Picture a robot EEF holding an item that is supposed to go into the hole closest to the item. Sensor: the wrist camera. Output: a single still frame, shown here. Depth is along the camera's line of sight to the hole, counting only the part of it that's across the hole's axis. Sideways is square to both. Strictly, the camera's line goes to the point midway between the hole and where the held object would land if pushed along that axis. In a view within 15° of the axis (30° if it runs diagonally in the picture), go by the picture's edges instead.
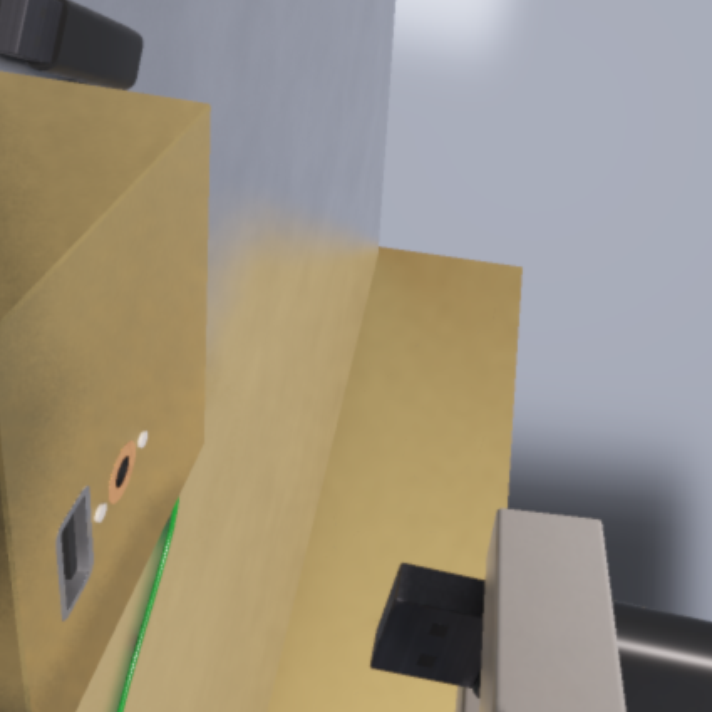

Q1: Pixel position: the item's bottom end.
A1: (384, 615)
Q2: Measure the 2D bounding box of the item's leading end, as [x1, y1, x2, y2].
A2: [368, 560, 401, 669]
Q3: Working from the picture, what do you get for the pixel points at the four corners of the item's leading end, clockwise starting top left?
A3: (401, 560), (394, 599), (368, 669), (376, 629)
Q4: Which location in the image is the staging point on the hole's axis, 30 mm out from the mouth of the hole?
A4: (348, 582)
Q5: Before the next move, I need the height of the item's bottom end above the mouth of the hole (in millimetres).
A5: 34.7 mm
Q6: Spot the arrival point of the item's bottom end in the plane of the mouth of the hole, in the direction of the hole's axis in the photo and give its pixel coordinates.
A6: (59, 581)
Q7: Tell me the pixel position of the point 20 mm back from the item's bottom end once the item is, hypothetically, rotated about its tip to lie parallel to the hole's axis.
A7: (562, 633)
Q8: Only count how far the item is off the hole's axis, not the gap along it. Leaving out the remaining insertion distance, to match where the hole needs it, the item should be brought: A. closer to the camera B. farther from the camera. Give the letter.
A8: B
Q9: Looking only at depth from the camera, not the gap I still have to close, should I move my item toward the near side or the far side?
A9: Toward the far side.
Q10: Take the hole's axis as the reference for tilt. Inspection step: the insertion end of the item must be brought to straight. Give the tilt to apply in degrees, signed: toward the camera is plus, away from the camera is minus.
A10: -5.8°
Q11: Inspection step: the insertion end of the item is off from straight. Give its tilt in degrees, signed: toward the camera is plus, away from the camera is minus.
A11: 5.8°
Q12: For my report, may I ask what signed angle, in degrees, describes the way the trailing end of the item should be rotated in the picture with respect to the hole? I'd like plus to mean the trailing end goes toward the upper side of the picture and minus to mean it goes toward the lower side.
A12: +4.9°
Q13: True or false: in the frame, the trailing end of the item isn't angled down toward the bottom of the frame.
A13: False
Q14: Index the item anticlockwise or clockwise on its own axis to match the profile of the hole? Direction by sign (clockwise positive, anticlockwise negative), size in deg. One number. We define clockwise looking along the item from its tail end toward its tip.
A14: 0.0
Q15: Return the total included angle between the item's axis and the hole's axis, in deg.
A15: 7.6°
